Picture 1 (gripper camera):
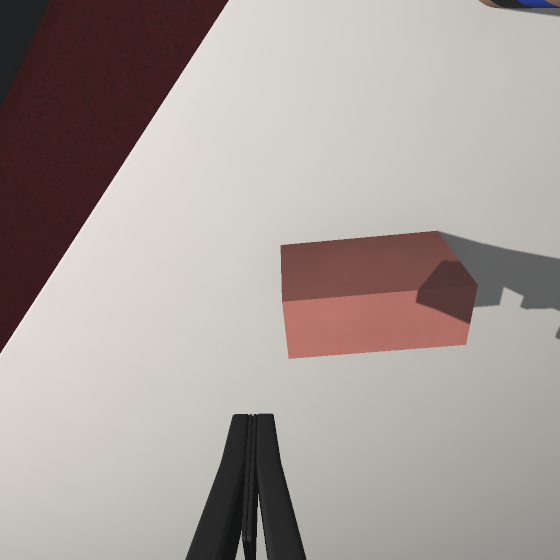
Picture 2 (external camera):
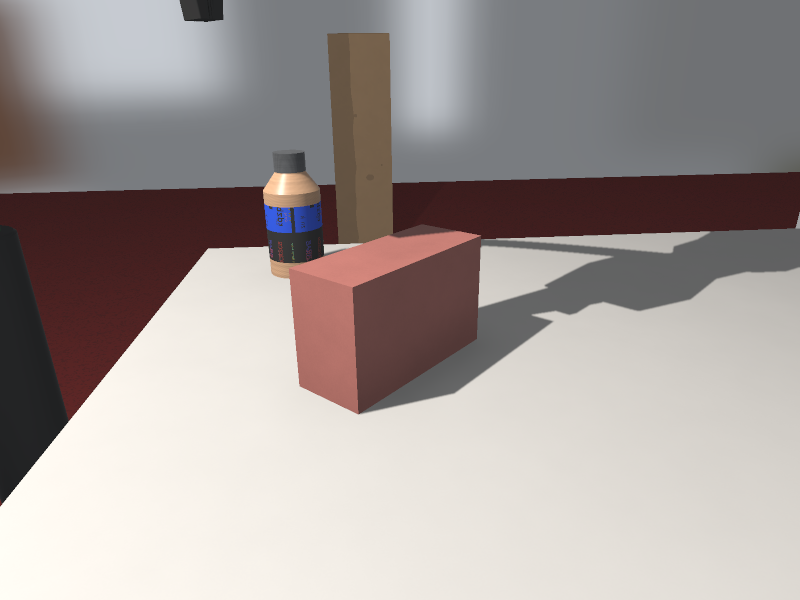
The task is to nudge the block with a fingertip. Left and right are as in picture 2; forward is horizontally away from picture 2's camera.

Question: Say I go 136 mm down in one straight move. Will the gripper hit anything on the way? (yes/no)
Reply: no
